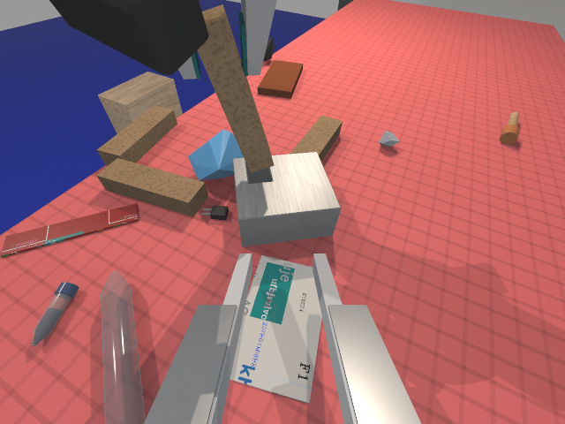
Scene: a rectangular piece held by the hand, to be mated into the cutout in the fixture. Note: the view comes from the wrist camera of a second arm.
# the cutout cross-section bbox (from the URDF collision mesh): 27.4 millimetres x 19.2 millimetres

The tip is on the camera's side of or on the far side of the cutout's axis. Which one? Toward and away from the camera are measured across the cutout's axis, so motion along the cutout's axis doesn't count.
Camera's side
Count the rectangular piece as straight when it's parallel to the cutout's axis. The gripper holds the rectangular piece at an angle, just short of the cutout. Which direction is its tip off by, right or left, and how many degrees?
Right, 15 degrees
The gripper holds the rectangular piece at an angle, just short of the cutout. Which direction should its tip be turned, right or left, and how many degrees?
Left, 15 degrees
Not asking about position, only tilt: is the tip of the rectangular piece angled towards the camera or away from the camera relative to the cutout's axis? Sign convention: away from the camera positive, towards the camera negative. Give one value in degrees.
1
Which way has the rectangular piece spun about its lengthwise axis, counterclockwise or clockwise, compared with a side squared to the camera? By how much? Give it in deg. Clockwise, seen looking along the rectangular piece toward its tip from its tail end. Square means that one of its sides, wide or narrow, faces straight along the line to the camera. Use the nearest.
5° clockwise
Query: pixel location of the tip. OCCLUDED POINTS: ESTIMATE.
(259, 158)
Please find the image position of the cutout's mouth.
(258, 171)
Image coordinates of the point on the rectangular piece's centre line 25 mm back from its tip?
(249, 131)
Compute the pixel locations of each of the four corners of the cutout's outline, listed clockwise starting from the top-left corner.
(245, 161), (267, 159), (272, 180), (248, 183)
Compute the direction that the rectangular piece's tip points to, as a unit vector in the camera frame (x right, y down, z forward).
[0.22, 0.61, 0.76]
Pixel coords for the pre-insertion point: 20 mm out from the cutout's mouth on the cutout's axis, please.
(257, 151)
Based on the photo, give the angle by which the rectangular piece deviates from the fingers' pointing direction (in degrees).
19
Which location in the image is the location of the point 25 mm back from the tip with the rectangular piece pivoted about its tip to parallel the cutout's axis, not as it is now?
(259, 129)
